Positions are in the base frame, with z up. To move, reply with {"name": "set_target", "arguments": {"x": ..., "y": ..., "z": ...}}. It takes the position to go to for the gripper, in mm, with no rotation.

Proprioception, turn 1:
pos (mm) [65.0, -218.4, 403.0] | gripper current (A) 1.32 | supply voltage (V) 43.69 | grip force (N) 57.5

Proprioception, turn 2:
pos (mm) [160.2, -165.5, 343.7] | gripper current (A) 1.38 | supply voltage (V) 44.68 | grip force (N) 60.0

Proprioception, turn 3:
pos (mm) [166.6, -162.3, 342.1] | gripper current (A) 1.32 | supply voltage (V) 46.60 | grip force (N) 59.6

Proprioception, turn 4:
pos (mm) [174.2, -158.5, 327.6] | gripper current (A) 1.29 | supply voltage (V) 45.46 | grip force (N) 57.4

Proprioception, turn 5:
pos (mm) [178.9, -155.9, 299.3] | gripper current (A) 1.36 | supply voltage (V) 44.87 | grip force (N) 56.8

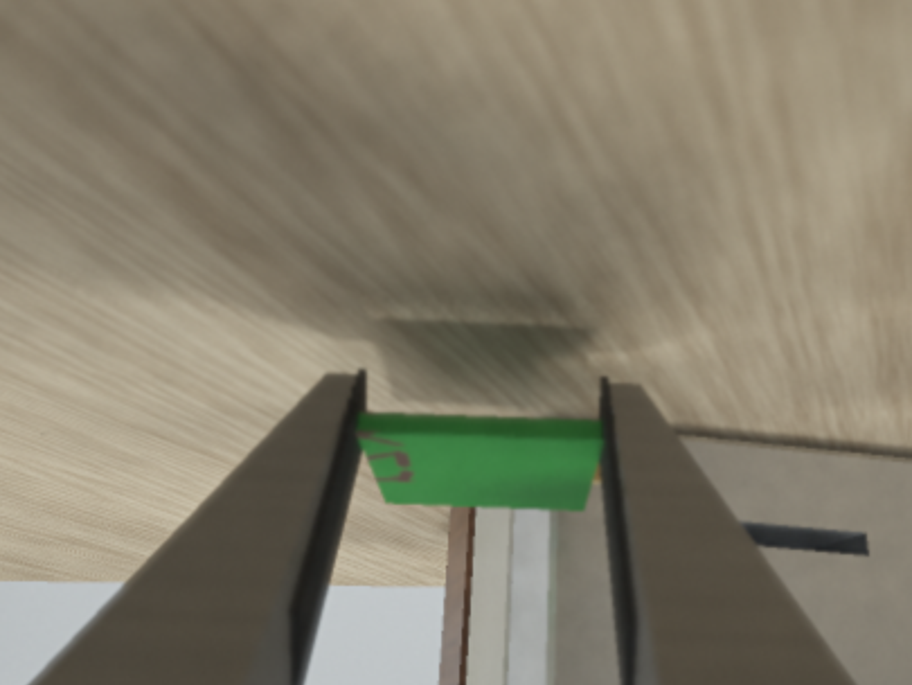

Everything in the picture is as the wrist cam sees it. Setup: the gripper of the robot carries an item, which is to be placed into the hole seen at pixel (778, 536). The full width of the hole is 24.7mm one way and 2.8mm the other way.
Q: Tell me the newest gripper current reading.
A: 1.36 A
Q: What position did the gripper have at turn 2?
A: [160.2, -165.5, 343.7]
